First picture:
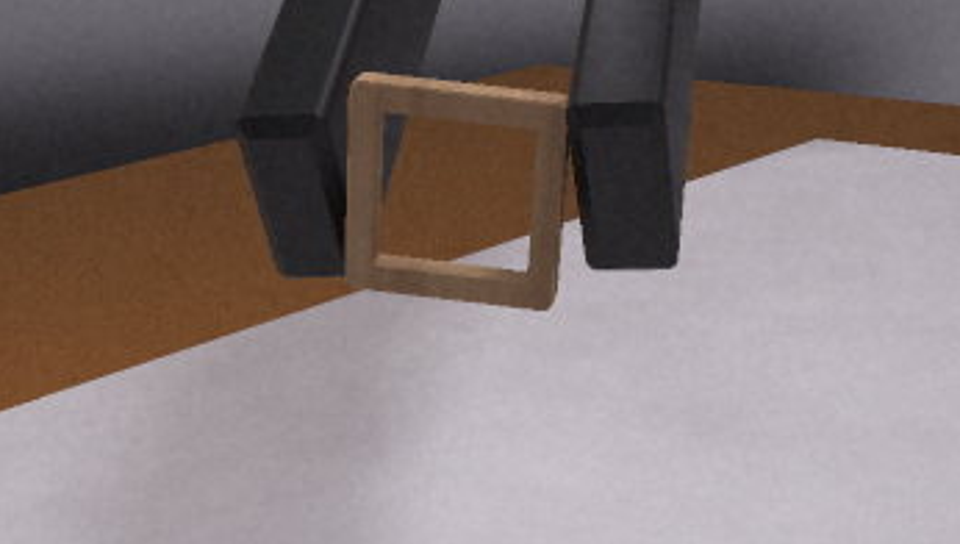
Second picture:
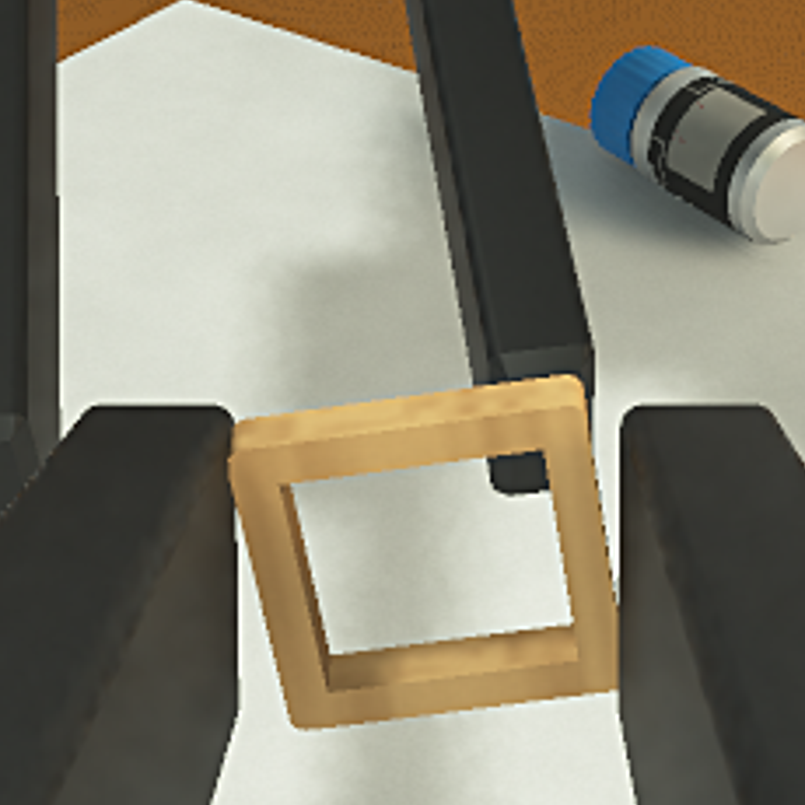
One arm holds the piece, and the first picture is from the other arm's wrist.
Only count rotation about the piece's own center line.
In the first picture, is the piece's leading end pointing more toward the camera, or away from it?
Toward
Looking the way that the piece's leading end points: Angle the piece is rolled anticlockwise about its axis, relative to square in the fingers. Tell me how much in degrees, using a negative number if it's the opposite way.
9
